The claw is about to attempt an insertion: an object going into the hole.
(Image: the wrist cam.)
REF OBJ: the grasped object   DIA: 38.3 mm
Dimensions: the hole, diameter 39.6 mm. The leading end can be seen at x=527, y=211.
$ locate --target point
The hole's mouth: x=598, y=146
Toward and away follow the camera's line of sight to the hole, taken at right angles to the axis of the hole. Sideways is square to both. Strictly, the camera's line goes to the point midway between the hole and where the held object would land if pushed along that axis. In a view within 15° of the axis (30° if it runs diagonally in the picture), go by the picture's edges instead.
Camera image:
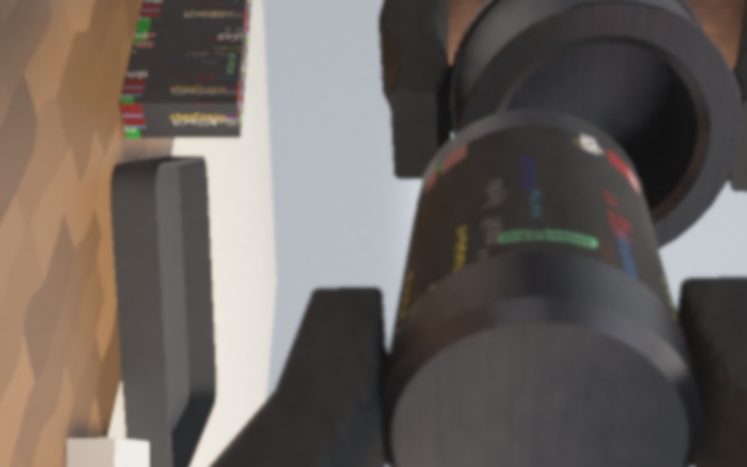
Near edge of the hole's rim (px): x=572, y=52
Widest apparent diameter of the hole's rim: 206 px
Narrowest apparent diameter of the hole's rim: 183 px
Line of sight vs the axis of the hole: 24°
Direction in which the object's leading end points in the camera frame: [0.08, -0.55, 0.83]
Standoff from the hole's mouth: 28.5 mm
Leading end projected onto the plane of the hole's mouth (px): x=514, y=148

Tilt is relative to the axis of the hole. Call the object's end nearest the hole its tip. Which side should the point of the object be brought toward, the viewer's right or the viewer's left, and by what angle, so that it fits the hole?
The viewer's left, 4°

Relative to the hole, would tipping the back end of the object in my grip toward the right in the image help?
Yes

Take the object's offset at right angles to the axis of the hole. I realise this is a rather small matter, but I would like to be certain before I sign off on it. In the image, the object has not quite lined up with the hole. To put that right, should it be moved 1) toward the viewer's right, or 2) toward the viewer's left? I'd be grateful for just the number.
1
